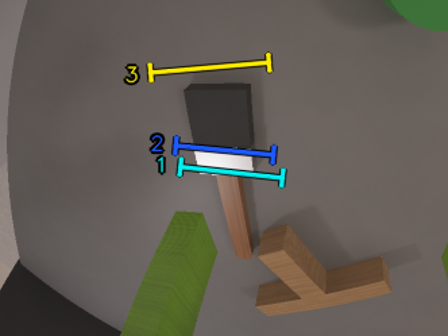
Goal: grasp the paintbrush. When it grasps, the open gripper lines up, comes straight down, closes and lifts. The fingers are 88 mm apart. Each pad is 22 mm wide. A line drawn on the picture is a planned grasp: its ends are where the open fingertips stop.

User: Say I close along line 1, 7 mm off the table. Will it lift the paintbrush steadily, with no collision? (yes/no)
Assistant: yes
